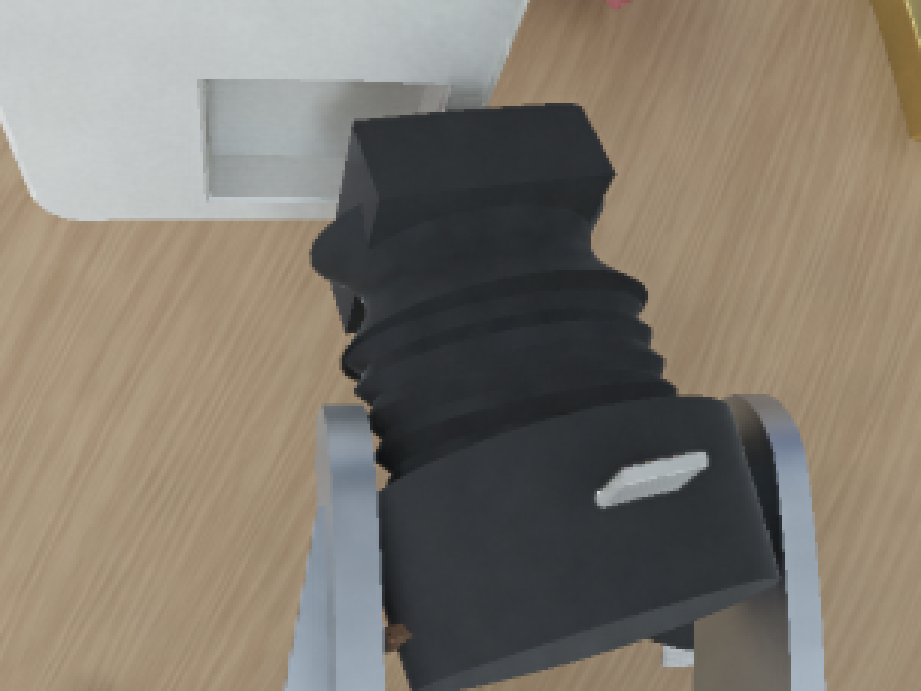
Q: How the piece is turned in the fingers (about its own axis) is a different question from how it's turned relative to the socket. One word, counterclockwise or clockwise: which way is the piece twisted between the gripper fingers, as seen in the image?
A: clockwise
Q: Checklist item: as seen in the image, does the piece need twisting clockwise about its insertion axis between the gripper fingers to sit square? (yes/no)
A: No
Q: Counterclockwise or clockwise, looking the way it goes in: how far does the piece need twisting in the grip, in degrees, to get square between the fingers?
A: counterclockwise, 3 degrees
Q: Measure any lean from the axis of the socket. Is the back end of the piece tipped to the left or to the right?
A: right
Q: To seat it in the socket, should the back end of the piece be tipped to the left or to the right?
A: left
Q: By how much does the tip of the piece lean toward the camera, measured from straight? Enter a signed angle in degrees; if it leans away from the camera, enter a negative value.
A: -6°
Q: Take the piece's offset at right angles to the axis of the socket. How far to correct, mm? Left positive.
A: 12.2 mm
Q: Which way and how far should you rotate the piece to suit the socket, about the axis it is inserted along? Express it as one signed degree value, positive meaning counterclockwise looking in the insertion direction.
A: +2°
